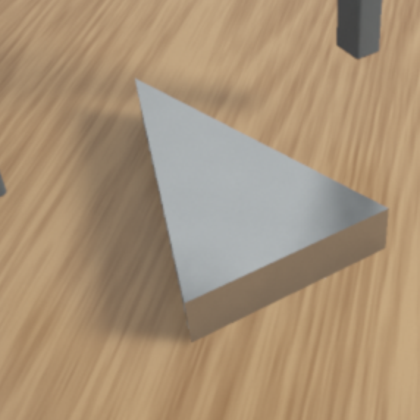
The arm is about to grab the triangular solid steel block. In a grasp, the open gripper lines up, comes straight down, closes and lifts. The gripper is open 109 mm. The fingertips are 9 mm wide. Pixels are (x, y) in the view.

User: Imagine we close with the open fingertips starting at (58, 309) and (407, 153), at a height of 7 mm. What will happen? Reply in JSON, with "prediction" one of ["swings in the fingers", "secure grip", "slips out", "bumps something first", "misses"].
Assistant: {"prediction": "secure grip"}
